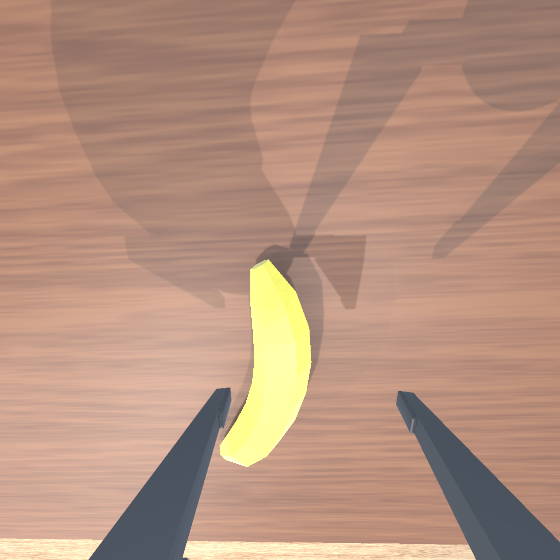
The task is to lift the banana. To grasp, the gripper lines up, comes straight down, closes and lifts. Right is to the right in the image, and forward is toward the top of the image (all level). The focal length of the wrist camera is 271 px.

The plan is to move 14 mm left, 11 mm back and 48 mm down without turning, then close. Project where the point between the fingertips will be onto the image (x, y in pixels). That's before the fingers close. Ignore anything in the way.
(282, 352)

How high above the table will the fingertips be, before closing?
8 mm

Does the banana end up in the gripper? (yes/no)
yes

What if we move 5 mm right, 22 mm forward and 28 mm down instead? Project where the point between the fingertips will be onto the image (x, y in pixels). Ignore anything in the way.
(320, 319)

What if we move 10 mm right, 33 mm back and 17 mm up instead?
(336, 490)
